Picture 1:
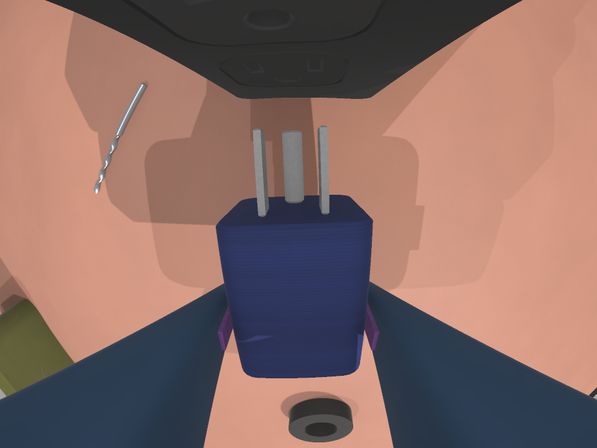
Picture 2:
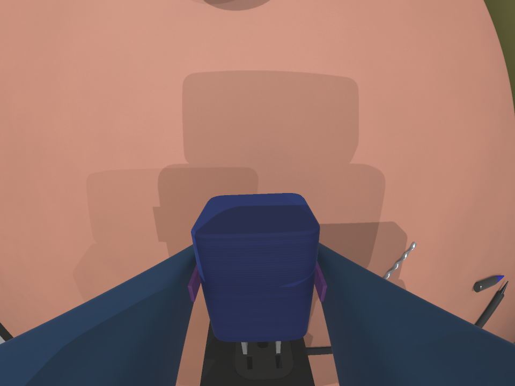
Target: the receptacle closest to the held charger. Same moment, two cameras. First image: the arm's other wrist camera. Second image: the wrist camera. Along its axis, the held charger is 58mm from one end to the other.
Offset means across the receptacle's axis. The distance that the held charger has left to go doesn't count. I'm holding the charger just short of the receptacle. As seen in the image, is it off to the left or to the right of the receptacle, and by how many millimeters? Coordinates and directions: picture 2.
To the left, 1.1 mm
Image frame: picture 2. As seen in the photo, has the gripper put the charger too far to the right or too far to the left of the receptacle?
It has put it too far to the left.
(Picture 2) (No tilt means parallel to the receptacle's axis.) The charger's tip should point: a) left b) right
a
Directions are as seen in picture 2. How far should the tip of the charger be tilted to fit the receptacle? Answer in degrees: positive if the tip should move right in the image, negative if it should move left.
-2°
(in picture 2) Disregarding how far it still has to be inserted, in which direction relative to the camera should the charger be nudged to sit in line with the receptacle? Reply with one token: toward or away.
away
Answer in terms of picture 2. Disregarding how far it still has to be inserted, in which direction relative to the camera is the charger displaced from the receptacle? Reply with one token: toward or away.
toward
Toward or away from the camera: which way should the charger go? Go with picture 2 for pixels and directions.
Away from the camera
